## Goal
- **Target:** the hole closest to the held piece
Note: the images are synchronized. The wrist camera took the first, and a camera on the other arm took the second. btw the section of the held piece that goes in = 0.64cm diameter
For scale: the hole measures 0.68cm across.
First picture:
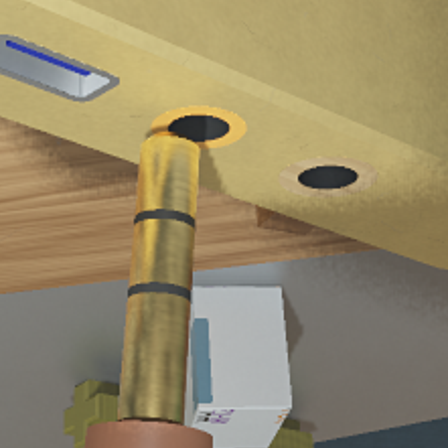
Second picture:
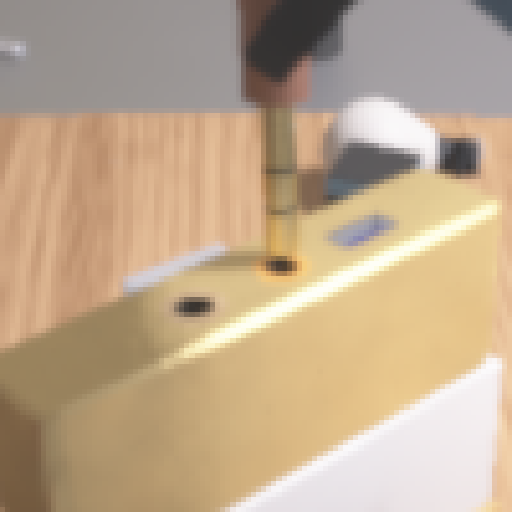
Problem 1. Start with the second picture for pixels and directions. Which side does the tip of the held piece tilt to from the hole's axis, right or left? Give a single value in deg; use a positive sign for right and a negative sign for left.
+0.6
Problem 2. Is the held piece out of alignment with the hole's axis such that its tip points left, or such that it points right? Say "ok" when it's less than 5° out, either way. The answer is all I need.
ok
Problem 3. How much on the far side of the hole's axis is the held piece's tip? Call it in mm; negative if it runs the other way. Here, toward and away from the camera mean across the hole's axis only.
+3.0
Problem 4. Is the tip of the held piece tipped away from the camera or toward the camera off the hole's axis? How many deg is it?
toward, 3.0°
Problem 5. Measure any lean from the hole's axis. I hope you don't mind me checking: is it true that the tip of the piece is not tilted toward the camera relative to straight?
No
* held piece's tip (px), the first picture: (170, 140)
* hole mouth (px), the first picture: (198, 128)
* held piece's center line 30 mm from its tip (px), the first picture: (149, 434)
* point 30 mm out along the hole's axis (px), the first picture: (198, 418)
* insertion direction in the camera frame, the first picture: [0.00, -0.83, 0.56]
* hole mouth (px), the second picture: (281, 267)
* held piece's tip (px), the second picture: (282, 252)
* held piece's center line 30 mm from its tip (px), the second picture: (276, 96)
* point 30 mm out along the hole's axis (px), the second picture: (277, 113)
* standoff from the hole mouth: 1.3 mm
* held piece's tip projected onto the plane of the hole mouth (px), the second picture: (282, 258)
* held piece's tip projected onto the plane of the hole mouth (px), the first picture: (170, 129)
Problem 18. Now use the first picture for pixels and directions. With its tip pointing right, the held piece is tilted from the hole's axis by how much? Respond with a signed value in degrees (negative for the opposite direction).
+2.9
